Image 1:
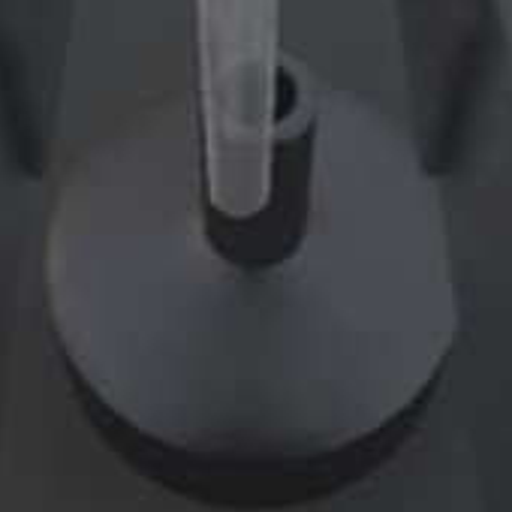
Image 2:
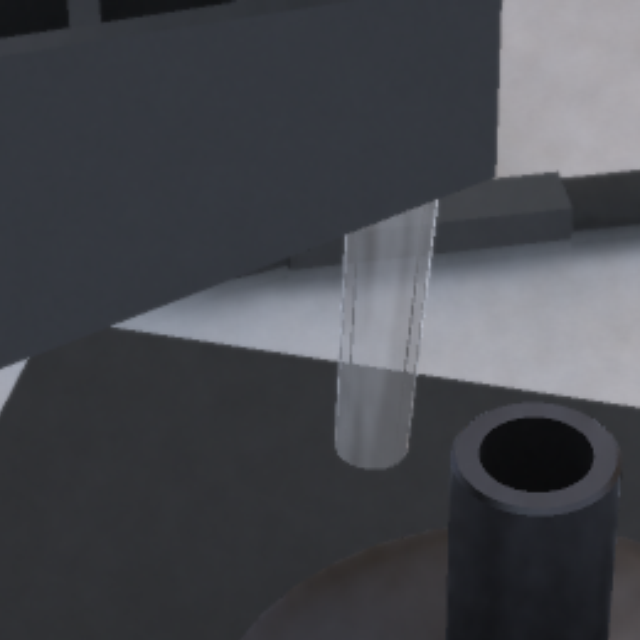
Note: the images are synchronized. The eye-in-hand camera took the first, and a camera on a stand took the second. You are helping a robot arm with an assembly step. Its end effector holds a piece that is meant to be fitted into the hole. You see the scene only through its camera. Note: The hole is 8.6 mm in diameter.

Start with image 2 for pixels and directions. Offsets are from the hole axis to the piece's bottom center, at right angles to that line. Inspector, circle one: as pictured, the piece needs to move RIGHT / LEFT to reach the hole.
Right
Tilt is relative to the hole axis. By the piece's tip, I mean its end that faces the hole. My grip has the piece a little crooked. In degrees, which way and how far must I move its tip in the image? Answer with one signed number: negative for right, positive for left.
-4°
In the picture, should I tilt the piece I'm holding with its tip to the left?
No
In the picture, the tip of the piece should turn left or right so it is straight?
right
